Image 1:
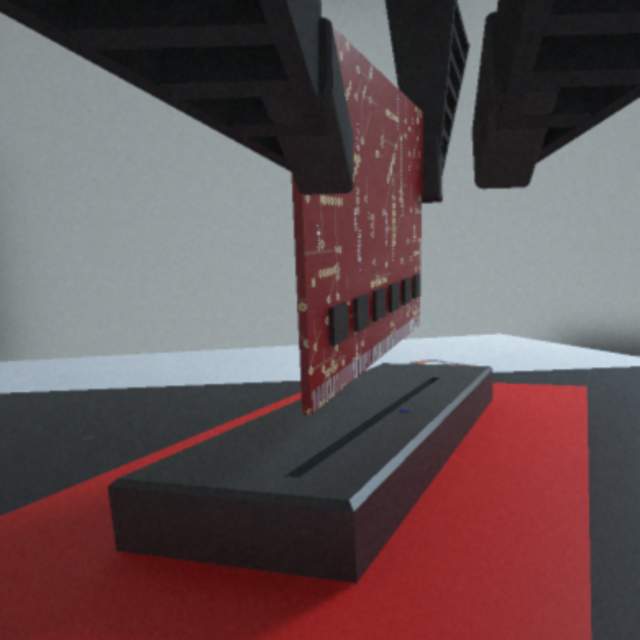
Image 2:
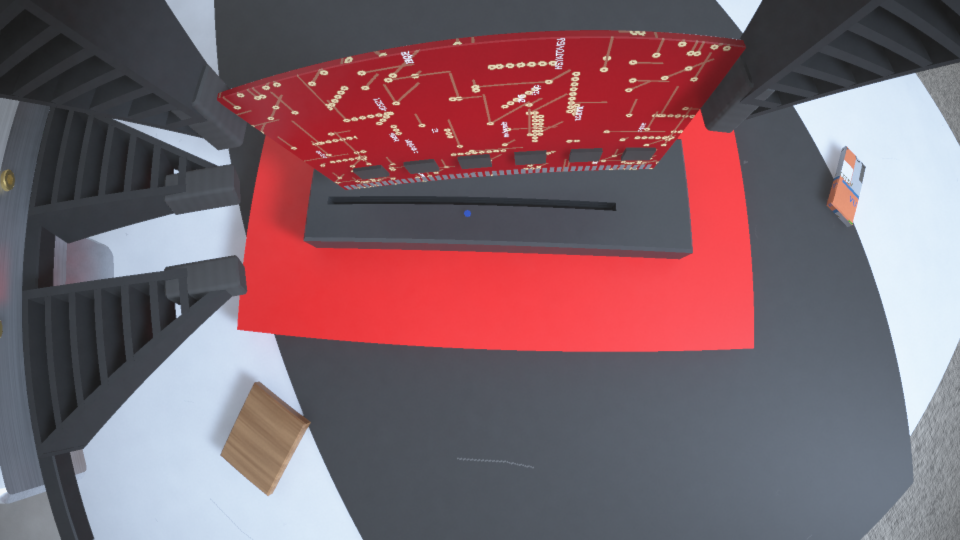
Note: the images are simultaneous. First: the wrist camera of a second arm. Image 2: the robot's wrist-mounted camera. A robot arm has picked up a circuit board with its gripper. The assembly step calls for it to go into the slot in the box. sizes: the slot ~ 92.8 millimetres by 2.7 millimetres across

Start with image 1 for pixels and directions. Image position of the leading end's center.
(378, 357)
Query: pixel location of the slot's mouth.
(387, 410)
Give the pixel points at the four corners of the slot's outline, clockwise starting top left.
(287, 473), (431, 377), (439, 378), (302, 475)
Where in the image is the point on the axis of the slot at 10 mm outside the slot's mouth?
(386, 367)
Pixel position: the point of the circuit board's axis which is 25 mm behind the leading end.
(378, 250)
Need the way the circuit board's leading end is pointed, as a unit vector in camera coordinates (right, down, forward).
[-0.02, 0.95, 0.30]
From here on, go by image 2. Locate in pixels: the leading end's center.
(495, 173)
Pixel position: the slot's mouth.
(468, 200)
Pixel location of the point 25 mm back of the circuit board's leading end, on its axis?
(486, 137)
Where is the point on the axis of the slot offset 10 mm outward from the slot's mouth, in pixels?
(465, 189)
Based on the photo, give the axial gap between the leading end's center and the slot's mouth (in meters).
0.011
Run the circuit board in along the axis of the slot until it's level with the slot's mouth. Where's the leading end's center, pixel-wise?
(495, 186)
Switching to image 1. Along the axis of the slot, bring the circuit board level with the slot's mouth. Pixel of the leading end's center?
(380, 402)
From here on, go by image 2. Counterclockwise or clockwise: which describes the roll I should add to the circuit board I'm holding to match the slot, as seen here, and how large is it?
Clockwise, 4°.
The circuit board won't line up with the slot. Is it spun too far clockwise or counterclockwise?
It's spun 4° too far counterclockwise.
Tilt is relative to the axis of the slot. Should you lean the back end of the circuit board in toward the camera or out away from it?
away
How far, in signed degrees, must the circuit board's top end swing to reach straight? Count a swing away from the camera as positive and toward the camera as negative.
+3°
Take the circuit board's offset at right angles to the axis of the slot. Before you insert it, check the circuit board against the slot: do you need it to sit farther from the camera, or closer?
Closer
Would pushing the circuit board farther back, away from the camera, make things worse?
Yes
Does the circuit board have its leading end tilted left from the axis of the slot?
No
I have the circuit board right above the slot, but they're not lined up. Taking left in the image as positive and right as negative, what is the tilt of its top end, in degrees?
5°
